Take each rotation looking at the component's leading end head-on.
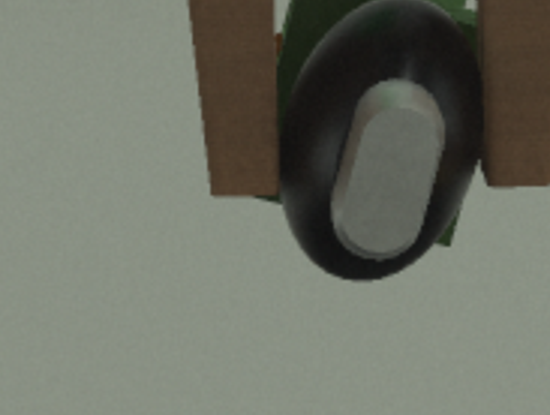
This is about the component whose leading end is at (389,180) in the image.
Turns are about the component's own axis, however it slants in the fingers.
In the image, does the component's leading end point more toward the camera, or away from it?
toward
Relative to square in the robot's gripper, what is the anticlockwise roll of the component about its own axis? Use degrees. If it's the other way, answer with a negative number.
-17
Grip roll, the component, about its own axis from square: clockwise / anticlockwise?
clockwise
